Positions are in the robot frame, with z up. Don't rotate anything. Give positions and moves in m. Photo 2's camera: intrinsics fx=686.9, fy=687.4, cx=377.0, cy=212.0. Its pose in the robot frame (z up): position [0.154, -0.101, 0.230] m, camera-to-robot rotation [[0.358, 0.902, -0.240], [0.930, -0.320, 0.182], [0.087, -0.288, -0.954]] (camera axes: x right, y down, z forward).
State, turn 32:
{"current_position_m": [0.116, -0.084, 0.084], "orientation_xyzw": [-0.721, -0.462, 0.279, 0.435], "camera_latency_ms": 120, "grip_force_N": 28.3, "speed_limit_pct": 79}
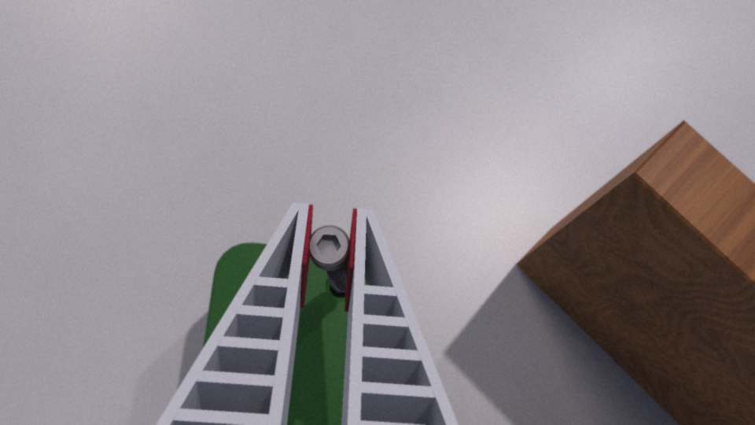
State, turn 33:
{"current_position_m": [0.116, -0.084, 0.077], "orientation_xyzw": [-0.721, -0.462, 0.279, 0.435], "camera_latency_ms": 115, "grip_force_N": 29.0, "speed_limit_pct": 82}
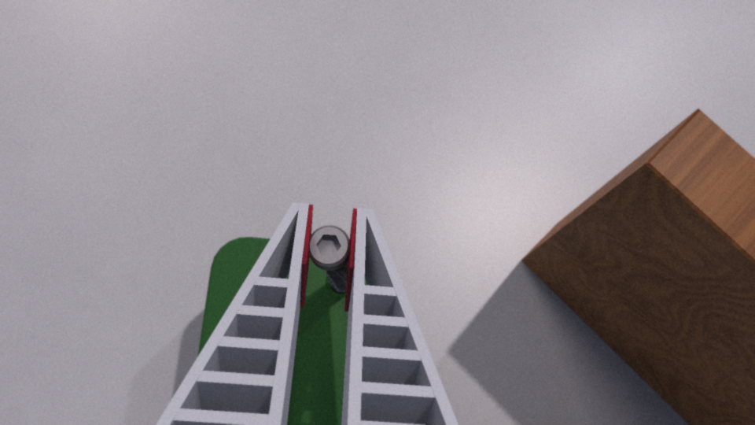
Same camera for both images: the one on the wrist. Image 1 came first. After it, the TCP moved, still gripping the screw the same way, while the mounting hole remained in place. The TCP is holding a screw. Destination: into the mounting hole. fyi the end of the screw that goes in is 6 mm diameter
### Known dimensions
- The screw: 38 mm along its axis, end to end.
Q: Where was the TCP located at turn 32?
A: [0.116, -0.084, 0.084]

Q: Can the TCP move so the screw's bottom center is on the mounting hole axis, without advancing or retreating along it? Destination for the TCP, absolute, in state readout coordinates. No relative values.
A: [0.115, -0.084, 0.077]
